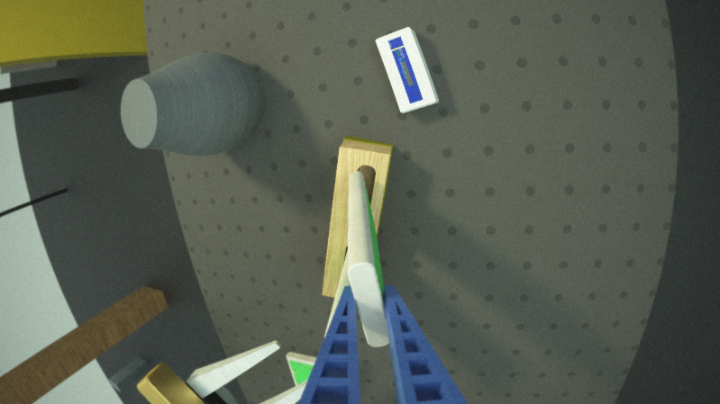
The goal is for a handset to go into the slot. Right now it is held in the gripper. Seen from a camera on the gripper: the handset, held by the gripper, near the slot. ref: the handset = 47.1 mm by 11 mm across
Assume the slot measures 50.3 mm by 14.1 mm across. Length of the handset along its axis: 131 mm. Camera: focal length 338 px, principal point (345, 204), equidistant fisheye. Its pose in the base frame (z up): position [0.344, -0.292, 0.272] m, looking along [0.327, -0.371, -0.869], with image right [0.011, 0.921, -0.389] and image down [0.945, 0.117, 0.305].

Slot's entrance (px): (362, 196)
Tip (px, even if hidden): (361, 200)
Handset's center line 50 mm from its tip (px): (364, 228)
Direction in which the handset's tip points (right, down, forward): [0.01, -0.36, 0.93]
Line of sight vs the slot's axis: 21 degrees
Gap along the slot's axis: 1.4 mm
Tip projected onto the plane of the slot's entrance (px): (361, 199)

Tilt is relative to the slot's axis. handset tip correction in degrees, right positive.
7

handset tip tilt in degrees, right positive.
-7

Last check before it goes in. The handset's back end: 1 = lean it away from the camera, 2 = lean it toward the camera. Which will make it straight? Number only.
1

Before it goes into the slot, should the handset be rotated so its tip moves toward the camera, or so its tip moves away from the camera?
It should be rotated so its tip moves toward the camera.

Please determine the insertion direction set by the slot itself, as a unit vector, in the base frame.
[-0.04, -0.26, -0.96]

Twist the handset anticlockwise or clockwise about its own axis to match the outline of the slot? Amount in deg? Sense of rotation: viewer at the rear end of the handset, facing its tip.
Clockwise, 21 degrees

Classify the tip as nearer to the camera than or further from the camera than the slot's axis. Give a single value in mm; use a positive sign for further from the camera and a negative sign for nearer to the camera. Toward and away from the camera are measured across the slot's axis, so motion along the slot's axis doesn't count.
2.6

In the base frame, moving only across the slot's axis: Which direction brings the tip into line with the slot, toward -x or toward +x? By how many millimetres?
-x, 2.5 mm

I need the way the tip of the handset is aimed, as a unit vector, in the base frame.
[-0.04, -0.38, -0.93]

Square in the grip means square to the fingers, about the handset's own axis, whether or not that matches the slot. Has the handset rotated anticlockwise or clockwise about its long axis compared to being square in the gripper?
Anticlockwise

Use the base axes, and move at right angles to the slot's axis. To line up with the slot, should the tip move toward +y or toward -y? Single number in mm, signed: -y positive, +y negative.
-0.6
